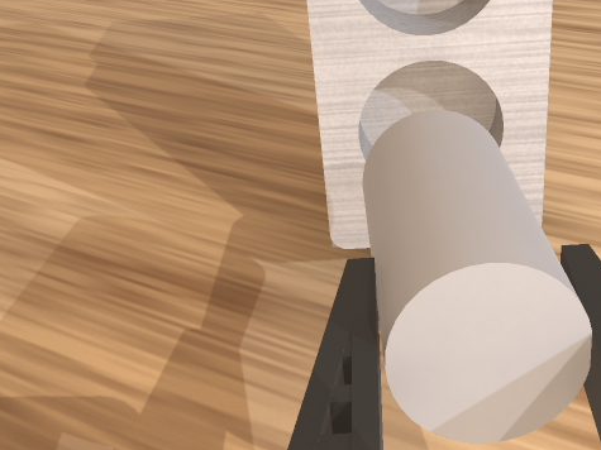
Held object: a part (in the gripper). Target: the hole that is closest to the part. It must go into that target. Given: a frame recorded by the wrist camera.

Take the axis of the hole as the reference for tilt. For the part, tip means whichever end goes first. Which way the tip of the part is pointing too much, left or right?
It points too much to the left.

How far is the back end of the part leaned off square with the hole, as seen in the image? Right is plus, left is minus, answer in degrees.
3°

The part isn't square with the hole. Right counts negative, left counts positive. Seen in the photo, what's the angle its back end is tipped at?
-3°

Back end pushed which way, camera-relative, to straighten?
Away from the camera.

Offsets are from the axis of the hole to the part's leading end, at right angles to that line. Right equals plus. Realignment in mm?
1 mm

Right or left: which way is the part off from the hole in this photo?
It's off to the left.

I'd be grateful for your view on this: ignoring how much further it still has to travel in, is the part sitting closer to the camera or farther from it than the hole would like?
closer

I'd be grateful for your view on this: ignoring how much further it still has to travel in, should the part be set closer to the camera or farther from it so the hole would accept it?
farther
